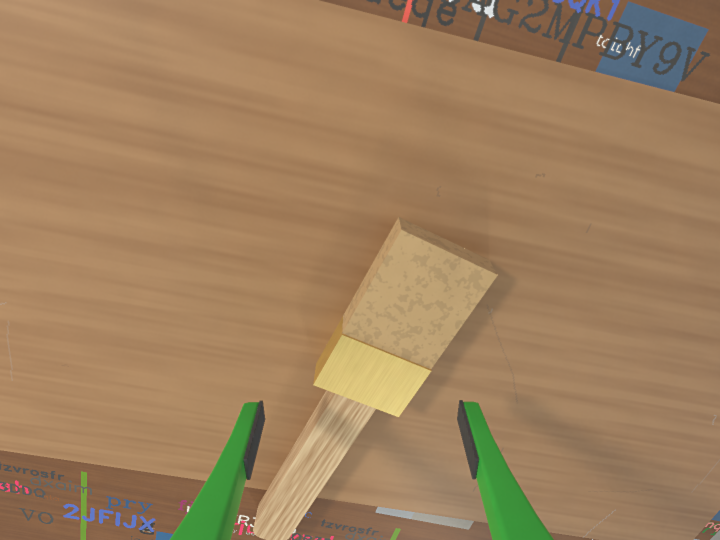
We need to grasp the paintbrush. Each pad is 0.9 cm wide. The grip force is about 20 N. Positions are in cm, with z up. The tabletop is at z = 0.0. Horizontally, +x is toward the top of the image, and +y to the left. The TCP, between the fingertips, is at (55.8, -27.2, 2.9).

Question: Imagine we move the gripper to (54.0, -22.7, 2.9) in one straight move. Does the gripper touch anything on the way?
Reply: No.

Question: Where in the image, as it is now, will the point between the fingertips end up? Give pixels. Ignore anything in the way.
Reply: (237, 446)

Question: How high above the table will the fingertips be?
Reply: 2.9 cm
